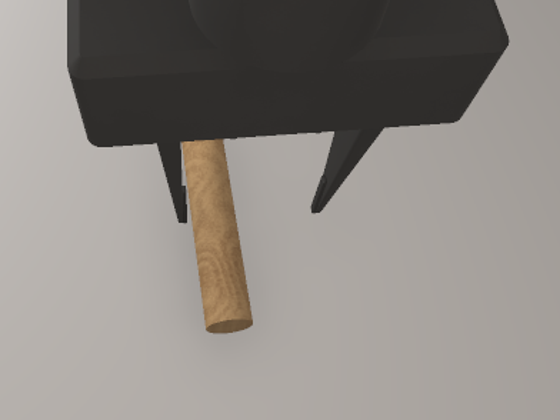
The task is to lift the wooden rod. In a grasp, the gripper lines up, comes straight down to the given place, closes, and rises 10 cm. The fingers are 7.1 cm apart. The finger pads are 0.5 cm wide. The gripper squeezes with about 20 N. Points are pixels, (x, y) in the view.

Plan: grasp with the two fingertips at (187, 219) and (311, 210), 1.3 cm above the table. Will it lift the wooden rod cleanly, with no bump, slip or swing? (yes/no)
yes
